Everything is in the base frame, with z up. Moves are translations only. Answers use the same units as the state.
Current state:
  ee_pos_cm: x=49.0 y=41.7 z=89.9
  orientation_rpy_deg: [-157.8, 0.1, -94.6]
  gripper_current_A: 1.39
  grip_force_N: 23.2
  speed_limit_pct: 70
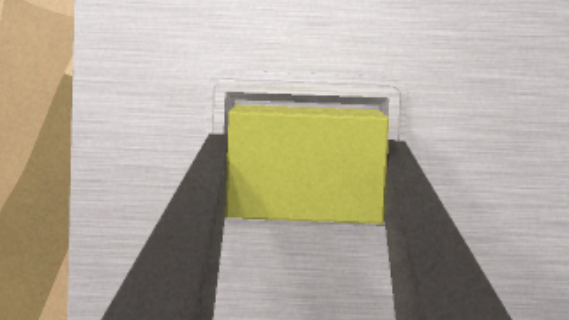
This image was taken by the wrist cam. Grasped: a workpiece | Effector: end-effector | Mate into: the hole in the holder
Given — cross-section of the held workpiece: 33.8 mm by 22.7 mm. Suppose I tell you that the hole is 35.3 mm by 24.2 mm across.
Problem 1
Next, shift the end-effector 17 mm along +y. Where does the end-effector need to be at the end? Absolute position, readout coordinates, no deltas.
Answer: x=49.0 y=43.4 z=89.9
